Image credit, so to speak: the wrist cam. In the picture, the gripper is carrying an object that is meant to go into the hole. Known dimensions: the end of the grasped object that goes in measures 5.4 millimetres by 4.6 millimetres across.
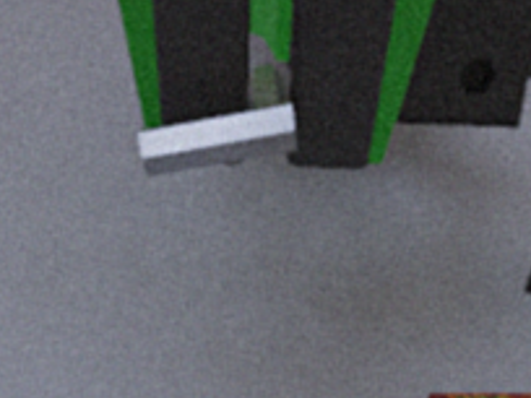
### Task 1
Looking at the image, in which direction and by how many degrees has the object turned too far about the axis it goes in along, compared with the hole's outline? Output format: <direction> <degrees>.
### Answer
counterclockwise 12
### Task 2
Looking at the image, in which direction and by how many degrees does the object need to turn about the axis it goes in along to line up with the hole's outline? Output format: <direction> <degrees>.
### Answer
clockwise 12
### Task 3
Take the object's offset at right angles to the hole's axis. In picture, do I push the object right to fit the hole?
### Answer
Yes
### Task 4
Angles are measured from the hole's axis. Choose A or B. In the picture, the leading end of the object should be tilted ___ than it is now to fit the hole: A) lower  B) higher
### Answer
B
